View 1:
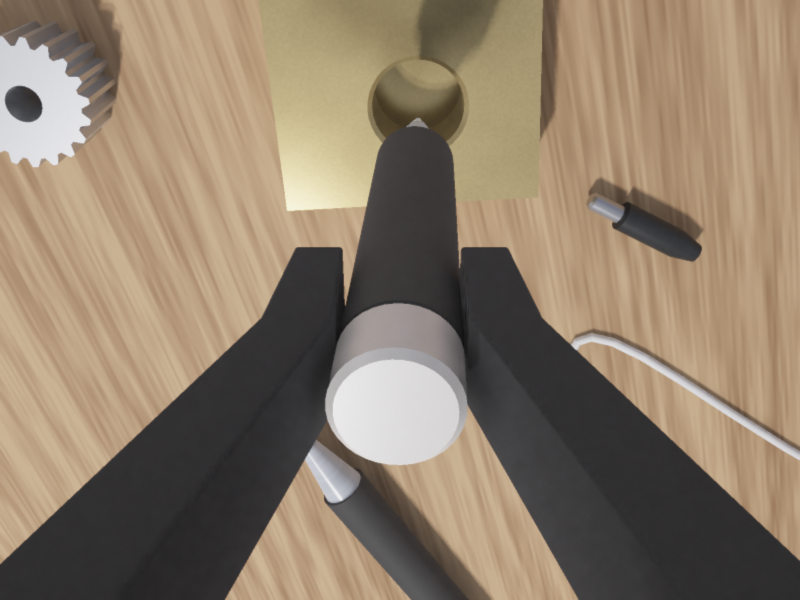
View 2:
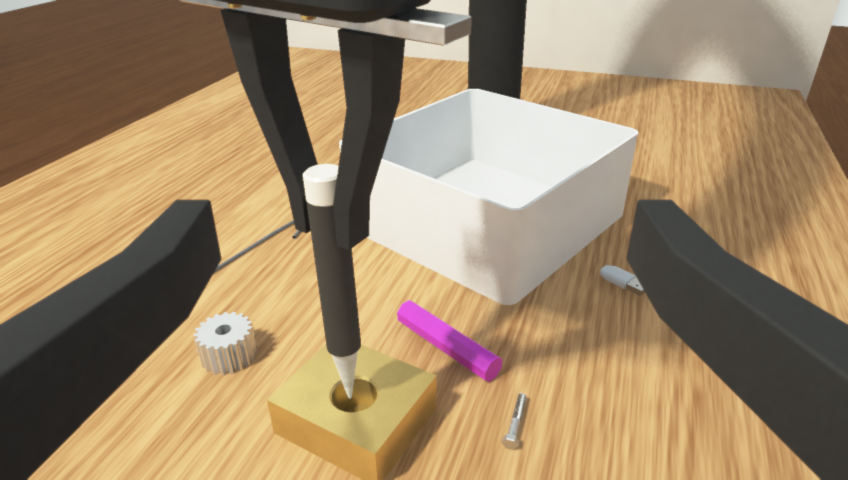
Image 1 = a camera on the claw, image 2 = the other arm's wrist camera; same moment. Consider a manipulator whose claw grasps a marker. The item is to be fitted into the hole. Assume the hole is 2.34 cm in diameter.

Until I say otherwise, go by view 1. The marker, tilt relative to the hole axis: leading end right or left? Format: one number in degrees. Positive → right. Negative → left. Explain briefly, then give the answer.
Leading end at (418, 121)
50 mm back along its center line: (413, 188)
If it were straight, that would be at (420, 193)
The difference has a component of 7.1 px left
At about 4.99 px/mm, that's 7.1 / 4.99 = 1.4 mm
Its back end leans asin(1.4 / 50) = 2° that way, so its leading end points right
=> 2
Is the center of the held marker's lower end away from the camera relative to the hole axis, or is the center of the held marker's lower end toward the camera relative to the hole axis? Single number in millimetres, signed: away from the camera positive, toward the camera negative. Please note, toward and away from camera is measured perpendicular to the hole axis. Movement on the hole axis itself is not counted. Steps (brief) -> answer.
View 1: leading end at (418, 121), hole at (418, 107)
View 2: leading end at (350, 397), hole at (354, 393)
Let g be the gap along the axis, d the offset away from view 1's camera, and s the offset to the right in view 1
s ≈ -0.1 mm
In view 1 it looks 3.3 mm out along the axis: 0.27 g + 0.96 d = 3.3
In view 2 it looks -1.6 mm out along the axis: 0.7 g - 0.54 d - 0.47 s = -1.6
Solving: g = 0.2 mm, d = 3.4 mm
=> 3.4
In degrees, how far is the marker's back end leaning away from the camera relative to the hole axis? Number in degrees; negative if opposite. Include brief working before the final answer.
If it were straight, the marker would be seen about 17° from end-on
It's seen about 15° from end-on
Its back end leans 17 - 15 = 2° toward the camera, so its leading end points away from the camera
=> -2
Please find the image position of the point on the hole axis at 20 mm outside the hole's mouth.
(418, 131)
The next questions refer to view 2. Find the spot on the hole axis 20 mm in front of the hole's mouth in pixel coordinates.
(351, 365)
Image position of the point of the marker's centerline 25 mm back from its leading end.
(345, 360)
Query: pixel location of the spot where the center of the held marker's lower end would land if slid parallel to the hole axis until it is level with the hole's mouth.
(350, 397)
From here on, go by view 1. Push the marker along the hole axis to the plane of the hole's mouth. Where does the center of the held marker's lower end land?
(418, 121)
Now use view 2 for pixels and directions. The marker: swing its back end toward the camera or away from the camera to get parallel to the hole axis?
Toward
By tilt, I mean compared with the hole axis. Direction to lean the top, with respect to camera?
Toward the camera.
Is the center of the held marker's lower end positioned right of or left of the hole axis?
Left
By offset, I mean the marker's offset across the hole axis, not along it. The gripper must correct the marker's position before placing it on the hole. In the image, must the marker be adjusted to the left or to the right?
To the right
